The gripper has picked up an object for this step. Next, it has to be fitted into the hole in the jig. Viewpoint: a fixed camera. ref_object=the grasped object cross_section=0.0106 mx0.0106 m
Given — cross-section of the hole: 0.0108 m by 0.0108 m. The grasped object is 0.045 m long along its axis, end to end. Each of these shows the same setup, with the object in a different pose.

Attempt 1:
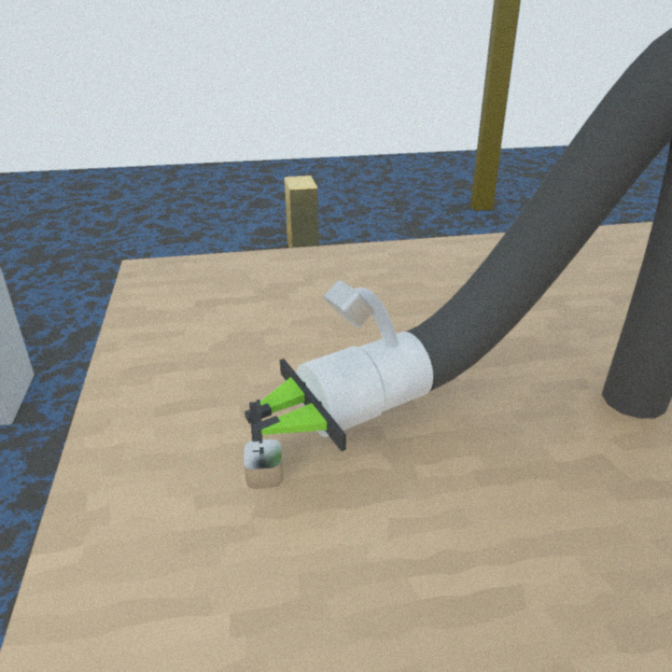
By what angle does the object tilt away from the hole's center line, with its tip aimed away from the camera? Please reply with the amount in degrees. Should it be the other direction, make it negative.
-5
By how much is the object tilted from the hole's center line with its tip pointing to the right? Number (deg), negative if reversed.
-1
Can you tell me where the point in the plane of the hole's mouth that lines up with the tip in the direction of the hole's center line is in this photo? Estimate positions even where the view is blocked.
(258, 449)
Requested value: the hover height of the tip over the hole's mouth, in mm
10.6

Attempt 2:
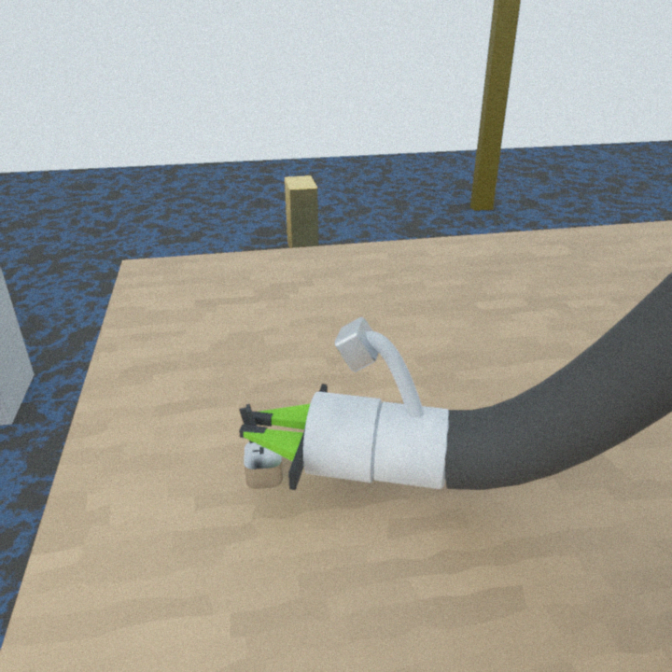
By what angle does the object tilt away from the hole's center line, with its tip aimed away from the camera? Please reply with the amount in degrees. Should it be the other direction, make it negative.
3
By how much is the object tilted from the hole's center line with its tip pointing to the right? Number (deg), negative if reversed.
9
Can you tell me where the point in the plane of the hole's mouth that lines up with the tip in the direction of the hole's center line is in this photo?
(255, 450)
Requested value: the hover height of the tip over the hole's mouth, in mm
11.1

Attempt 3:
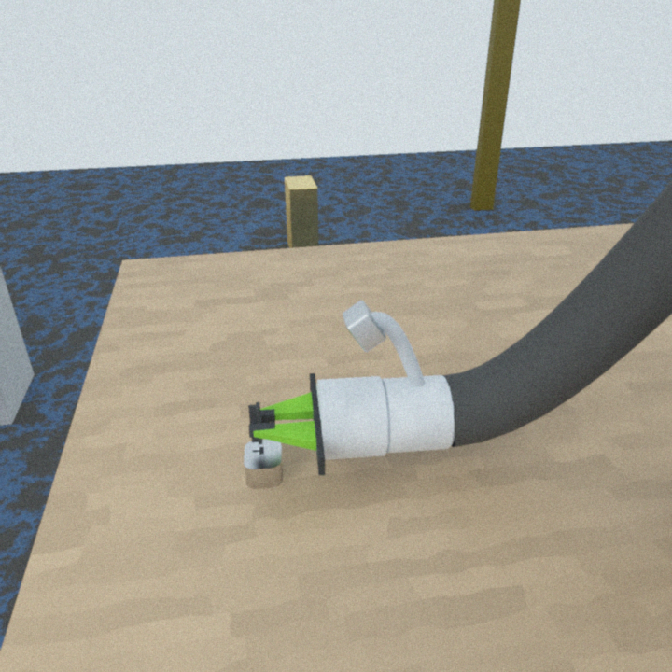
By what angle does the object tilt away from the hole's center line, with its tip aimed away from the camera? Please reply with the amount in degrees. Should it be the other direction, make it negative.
0
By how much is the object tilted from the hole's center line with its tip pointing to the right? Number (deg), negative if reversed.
0
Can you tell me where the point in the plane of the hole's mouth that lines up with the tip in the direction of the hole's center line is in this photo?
(258, 450)
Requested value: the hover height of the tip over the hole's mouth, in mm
10.9
